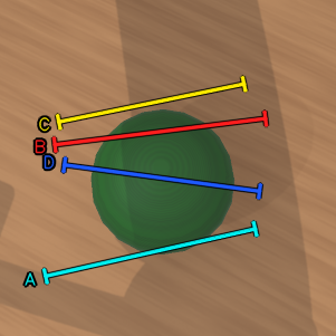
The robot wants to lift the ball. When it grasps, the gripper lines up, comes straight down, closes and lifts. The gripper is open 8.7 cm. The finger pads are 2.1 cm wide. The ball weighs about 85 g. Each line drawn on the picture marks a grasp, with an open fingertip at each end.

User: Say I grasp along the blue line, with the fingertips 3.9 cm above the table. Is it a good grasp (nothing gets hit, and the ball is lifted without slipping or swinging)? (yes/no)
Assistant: yes
